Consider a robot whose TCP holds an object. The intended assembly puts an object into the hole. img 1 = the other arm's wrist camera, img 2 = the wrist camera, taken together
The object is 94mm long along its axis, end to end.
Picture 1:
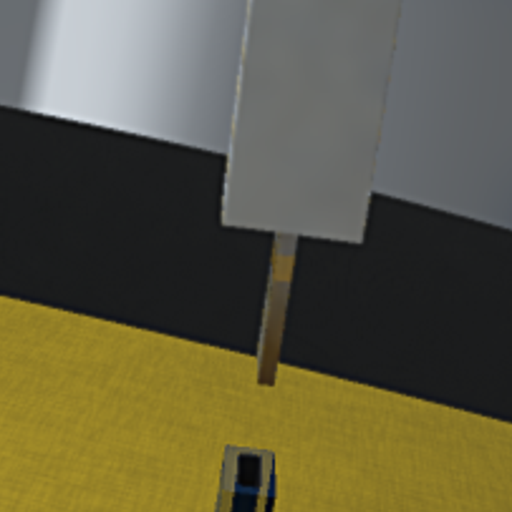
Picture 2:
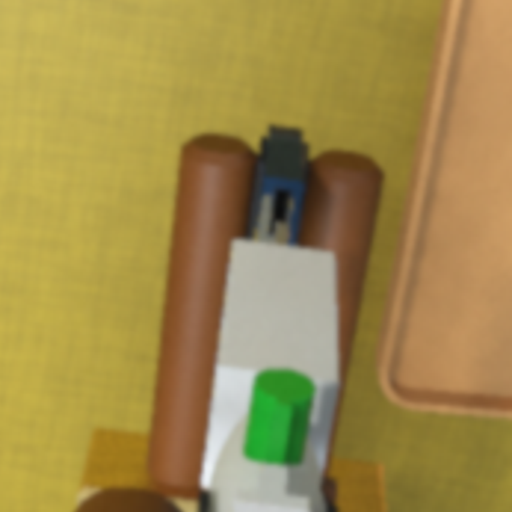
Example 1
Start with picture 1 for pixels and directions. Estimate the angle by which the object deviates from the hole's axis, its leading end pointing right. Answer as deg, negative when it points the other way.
0

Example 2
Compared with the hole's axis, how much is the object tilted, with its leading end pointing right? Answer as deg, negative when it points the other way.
0

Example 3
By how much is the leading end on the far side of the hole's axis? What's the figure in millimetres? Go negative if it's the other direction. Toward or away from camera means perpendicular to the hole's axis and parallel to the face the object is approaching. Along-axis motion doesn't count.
0.1

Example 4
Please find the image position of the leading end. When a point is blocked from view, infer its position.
(265, 372)

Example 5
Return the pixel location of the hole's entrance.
(249, 469)

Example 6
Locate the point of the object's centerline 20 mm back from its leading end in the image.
(292, 189)

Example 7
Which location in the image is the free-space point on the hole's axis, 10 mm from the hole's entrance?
(263, 386)

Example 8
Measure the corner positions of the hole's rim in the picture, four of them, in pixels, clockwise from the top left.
(239, 452), (259, 455), (260, 487), (238, 484)

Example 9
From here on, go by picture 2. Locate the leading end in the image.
(278, 244)

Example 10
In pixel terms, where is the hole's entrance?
(280, 213)

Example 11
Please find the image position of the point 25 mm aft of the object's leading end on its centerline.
(274, 326)

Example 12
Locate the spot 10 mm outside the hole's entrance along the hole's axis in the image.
(279, 240)

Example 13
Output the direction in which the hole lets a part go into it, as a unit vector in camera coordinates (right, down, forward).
[0.07, -0.55, 0.84]

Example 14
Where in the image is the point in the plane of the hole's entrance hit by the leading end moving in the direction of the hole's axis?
(279, 212)

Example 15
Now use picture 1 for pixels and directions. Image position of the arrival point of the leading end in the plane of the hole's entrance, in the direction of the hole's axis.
(249, 469)
